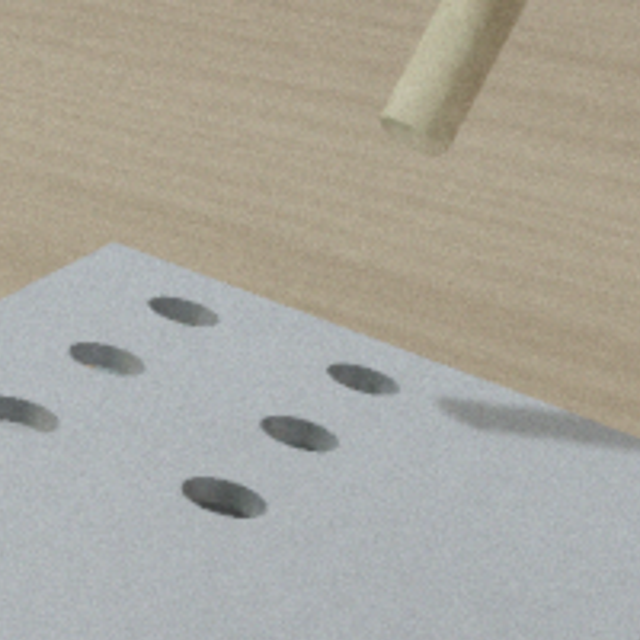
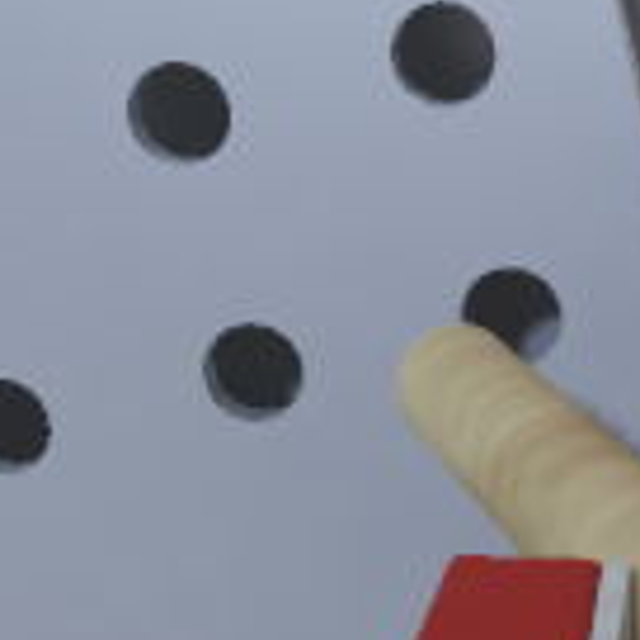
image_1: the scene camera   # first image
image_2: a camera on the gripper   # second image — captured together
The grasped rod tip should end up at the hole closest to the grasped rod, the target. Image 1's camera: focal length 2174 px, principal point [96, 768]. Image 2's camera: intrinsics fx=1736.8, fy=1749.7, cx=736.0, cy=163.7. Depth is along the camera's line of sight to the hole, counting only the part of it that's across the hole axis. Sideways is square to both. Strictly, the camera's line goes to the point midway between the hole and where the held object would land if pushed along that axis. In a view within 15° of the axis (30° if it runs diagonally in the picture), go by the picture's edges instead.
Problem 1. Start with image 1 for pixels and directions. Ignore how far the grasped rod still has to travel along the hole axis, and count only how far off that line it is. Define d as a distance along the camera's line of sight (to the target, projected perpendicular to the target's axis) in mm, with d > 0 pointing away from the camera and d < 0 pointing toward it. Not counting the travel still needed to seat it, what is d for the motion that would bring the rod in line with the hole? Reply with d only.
-1.4
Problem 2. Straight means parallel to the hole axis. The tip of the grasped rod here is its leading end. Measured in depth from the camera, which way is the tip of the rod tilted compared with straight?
Toward the camera
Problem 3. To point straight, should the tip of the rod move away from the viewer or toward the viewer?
away
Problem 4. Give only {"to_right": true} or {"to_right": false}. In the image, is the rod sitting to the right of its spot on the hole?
{"to_right": false}
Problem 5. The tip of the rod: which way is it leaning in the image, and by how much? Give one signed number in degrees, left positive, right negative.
10.9°
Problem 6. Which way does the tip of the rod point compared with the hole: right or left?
Left
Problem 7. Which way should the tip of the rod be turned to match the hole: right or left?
Right
